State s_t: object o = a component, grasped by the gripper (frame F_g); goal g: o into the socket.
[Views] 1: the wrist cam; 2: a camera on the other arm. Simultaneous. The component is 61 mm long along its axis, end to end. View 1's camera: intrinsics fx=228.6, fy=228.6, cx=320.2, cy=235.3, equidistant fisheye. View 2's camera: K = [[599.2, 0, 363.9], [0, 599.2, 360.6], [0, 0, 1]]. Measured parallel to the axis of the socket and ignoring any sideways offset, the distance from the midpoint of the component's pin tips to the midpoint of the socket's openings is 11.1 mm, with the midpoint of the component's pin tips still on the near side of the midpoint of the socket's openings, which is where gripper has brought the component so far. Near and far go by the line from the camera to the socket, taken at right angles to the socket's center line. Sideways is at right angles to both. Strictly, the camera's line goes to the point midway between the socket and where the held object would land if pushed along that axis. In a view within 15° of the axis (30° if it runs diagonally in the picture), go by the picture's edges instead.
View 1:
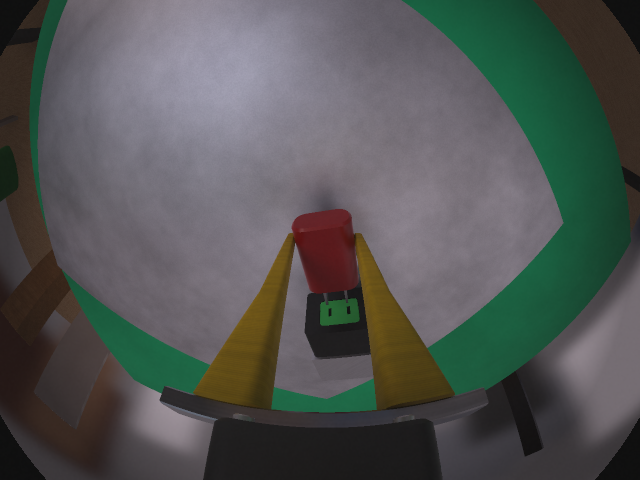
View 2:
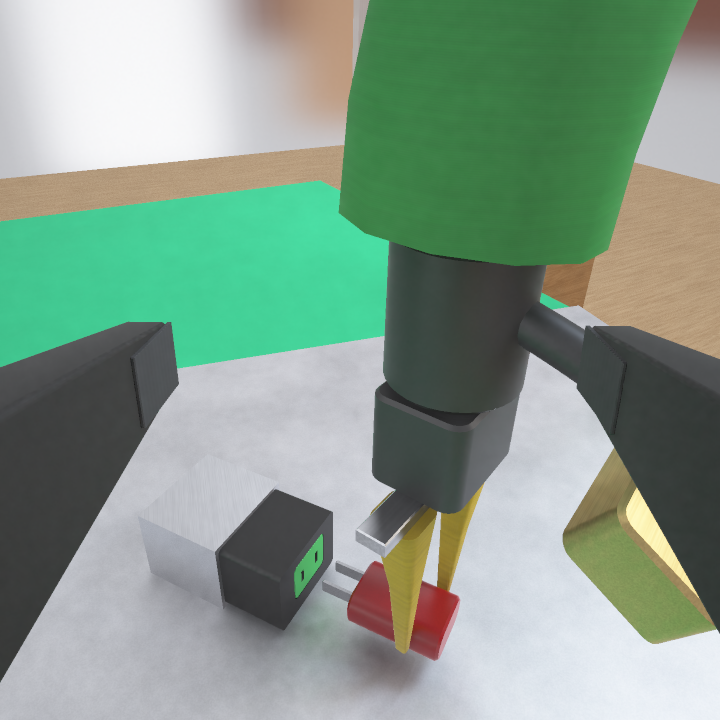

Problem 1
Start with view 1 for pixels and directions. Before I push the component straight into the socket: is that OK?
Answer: Yes. It's lined up and straight, so slide it straight in.
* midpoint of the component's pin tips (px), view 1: (337, 300)
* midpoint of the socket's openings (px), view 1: (339, 311)
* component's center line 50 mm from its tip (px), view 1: (324, 236)
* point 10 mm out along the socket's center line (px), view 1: (337, 301)
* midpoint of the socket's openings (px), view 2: (309, 565)
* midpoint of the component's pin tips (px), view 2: (329, 574)
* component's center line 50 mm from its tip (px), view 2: (427, 618)
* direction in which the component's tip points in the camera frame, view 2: [-0.89, -0.26, 0.37]
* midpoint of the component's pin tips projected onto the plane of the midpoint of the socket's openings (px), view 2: (309, 565)
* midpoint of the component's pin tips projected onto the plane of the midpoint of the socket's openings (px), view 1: (339, 311)
